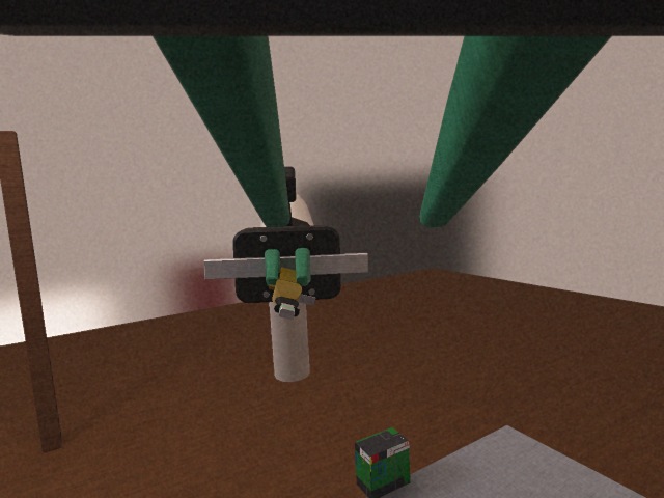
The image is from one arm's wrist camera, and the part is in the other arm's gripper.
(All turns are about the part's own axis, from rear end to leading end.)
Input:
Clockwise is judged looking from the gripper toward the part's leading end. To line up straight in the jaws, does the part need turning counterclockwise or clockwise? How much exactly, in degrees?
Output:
clockwise, 17°

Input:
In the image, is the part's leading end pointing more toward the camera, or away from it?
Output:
toward

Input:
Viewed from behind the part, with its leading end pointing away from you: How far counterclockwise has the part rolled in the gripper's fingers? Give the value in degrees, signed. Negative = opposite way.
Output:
17

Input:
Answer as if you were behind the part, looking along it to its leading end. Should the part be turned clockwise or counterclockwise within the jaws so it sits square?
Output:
clockwise
